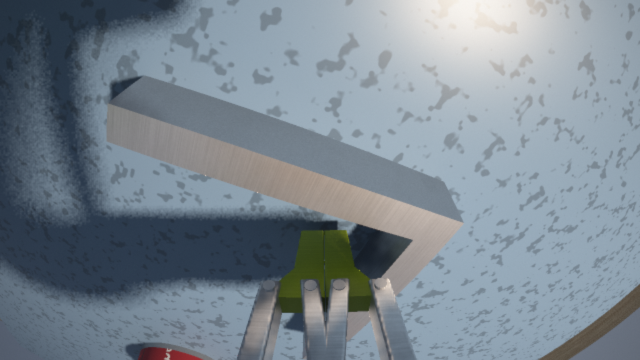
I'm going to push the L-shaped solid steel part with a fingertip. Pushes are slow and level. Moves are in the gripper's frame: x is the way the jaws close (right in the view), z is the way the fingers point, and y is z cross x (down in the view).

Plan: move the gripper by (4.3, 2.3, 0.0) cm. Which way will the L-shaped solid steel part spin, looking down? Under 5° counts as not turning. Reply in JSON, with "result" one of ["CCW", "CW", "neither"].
{"result": "neither"}

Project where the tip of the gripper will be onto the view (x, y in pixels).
(409, 267)

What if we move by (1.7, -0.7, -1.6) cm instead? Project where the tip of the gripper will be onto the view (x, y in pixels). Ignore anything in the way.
(367, 255)

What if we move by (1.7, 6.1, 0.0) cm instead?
(355, 309)
